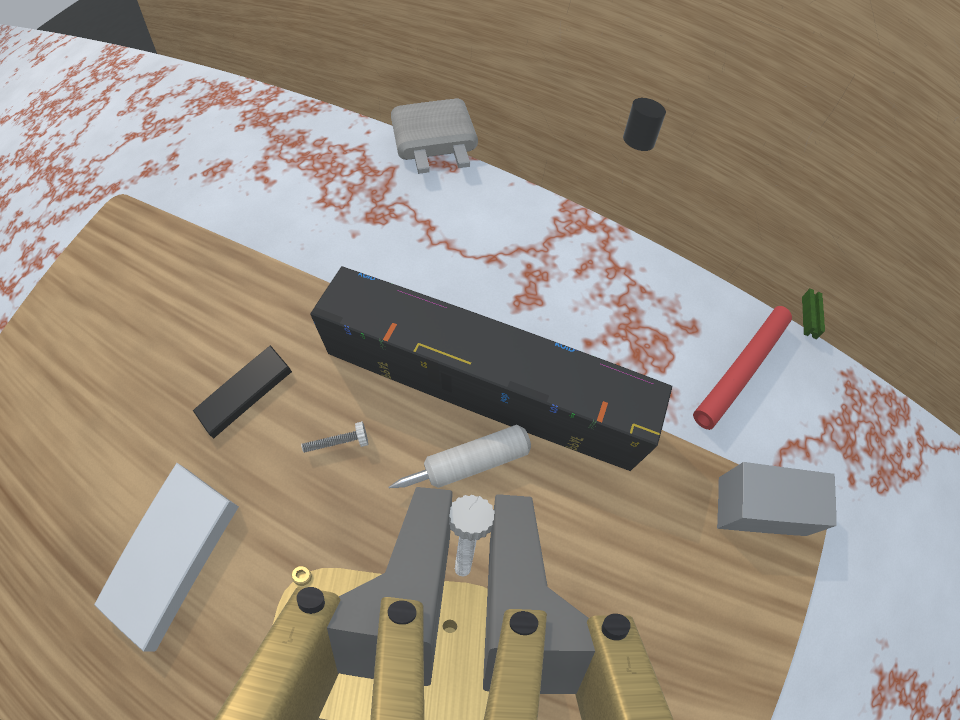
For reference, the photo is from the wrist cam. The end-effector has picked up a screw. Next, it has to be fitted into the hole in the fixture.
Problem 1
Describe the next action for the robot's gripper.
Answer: Tilt the screw's rear end 2.4° left, pivoting on its tip. Shift the screw 2.6 mm left. Then push it straight in.
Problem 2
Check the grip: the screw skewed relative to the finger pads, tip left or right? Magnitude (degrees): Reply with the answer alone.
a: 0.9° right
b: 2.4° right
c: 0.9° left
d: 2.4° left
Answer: d
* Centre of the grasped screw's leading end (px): (462, 569)
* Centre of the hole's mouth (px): (449, 626)
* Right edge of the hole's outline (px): (457, 626)
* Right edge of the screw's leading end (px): (470, 570)
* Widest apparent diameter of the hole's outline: 15 px
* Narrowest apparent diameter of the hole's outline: 13 px
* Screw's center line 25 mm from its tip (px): (471, 516)
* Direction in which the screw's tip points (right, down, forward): [-0.10, 0.76, 0.64]
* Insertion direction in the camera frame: [-0.06, 0.76, 0.65]
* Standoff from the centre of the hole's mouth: 40.8 mm
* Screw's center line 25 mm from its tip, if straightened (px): (466, 516)
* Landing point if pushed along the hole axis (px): (458, 626)
